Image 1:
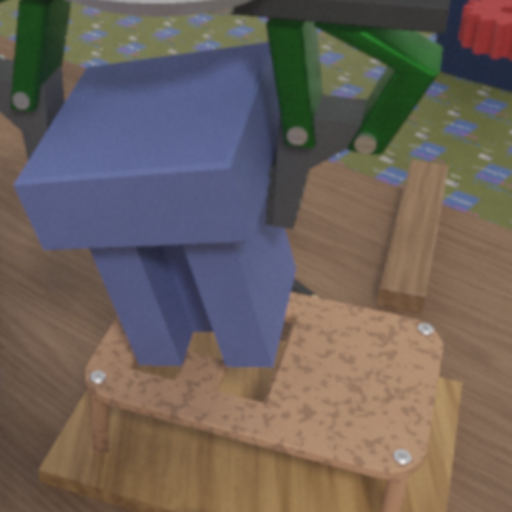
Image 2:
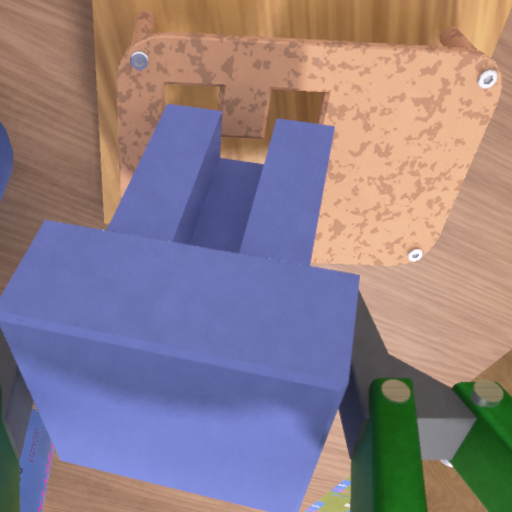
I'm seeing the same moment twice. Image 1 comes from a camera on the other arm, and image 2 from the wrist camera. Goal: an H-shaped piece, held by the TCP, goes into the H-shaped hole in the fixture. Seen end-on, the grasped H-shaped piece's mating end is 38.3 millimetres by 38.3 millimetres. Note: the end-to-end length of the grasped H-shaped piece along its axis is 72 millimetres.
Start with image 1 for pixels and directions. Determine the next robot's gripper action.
Tilt the H-shaped piece's tail end 16 degrees right and 5 degrees away from the camera, pivoting on its tip. Twist it 3 degrees clockwise, as seen from its tail end. Shift the H-shaped piece 1.3 mm left. Then guide it straight in.
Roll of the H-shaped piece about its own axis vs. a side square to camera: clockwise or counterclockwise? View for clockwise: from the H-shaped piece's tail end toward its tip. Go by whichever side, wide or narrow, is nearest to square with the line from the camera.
Clockwise
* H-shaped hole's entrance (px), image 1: [214, 340]
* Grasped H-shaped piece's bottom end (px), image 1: [220, 318]
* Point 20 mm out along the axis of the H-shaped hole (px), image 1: [217, 285]
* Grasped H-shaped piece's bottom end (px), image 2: [244, 179]
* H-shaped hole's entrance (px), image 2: [237, 162]
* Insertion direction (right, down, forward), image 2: [0.00, -0.70, 0.71]
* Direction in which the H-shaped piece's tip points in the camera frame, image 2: [0.25, -0.77, 0.58]
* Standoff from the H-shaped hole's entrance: 8.4 mm
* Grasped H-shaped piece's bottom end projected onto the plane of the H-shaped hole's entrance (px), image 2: [242, 162]
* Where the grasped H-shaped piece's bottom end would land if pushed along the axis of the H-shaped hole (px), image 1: [219, 341]
